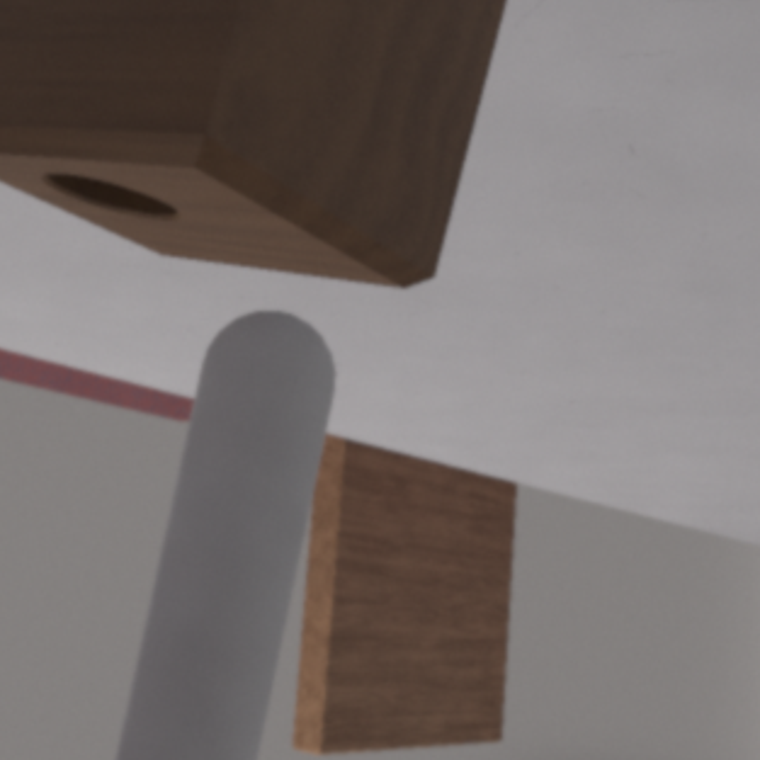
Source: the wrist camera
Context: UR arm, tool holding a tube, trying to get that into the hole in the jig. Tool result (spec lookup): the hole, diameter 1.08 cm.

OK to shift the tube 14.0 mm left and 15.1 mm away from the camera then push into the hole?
No. Swing the tube's tail end 2° left and 4° away from the camera, pivoting on its tip. Then make that move, and guide it straight in.
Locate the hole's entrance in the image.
(111, 197)
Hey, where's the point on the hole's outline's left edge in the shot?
(45, 180)
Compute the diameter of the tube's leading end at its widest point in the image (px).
27 px
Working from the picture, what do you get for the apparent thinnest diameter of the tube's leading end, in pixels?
5 px
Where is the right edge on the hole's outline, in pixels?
(177, 215)
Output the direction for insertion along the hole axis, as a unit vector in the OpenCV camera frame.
[0.25, -0.97, 0.01]
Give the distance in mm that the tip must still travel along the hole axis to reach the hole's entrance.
7.3 mm
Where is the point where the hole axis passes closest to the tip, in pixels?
(88, 286)
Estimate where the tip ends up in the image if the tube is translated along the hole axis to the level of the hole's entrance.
(309, 208)
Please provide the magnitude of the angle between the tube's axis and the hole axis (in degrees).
4°
